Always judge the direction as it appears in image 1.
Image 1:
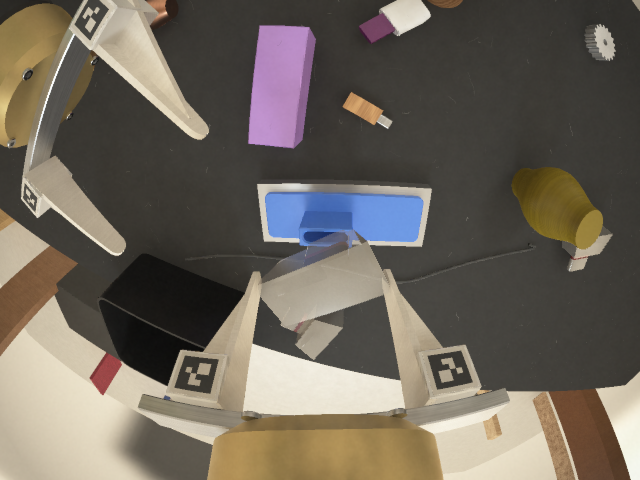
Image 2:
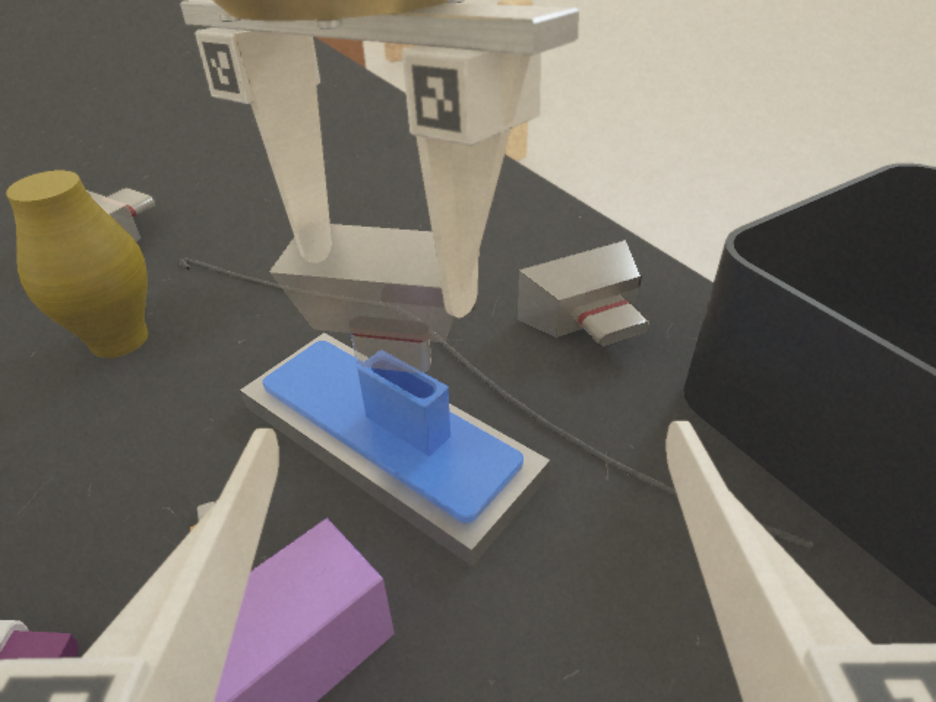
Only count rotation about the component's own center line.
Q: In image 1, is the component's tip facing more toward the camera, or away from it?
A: Away
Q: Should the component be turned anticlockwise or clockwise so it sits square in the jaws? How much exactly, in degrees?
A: Clockwise, 28°
